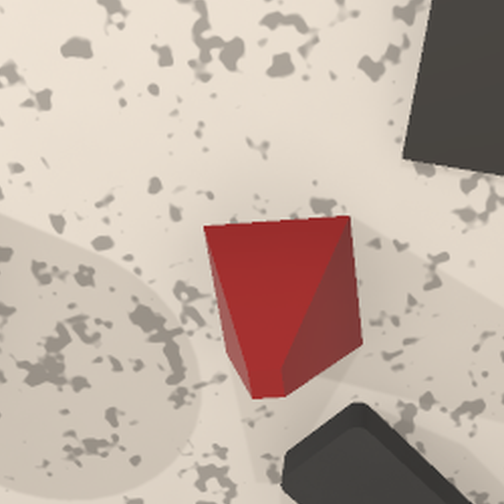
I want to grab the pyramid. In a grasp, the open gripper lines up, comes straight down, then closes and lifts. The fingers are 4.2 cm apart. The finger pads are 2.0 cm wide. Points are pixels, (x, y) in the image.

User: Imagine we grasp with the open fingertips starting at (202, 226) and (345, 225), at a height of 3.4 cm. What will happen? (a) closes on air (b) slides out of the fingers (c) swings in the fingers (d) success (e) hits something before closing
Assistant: a
